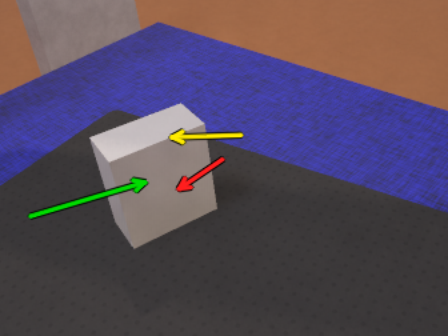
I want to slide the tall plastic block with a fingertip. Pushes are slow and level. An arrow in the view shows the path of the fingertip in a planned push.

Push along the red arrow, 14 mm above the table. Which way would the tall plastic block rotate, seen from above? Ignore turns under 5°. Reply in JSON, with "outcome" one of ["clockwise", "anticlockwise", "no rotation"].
{"outcome": "no rotation"}

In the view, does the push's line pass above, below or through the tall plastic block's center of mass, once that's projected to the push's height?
Through it

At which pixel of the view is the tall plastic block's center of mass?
[157, 175]

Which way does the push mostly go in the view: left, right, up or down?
left
